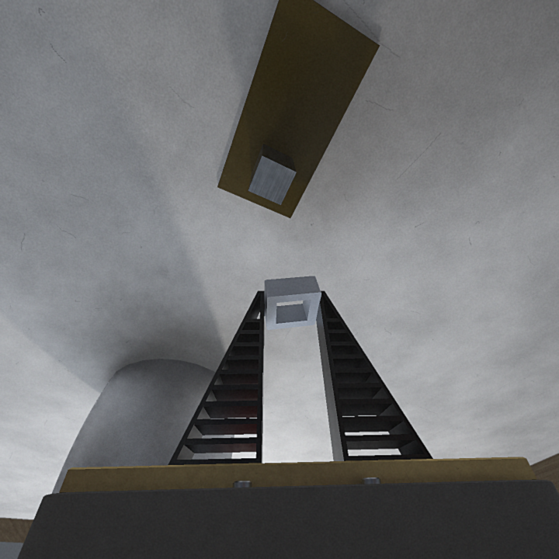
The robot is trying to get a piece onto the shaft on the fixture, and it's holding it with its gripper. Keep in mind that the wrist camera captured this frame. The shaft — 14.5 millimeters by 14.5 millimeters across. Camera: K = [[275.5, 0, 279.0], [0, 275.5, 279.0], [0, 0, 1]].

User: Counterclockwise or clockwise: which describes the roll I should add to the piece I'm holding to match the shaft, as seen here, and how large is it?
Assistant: Clockwise, 24°.
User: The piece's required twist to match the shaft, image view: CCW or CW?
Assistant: CW
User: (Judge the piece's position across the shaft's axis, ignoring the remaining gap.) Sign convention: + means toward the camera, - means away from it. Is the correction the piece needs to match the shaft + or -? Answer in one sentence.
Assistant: The correction is +.
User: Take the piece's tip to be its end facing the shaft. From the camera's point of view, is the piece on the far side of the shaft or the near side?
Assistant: The far side
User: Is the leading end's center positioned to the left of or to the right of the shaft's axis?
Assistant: Right
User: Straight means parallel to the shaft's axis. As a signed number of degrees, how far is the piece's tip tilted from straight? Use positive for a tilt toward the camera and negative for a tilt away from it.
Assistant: +9°
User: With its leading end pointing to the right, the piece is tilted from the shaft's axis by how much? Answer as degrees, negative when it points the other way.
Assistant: -6
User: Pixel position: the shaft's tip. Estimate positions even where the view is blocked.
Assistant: [271, 181]
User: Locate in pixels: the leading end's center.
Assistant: [288, 294]
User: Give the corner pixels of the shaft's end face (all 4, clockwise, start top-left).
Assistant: [262, 155], [296, 172], [280, 205], [248, 190]
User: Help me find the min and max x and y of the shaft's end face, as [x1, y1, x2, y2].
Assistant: [248, 155, 296, 205]
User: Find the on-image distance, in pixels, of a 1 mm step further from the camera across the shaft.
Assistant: 2.6
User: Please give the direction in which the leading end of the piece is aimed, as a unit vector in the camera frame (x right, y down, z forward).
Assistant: [-0.15, -0.70, 0.70]
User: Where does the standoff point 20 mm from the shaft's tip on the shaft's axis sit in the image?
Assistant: [272, 199]
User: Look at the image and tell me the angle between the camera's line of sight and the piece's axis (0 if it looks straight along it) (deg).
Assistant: 49 degrees
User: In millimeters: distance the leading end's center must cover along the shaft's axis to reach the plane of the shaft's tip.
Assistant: 10 mm
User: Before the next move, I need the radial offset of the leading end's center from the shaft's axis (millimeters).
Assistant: 51 mm
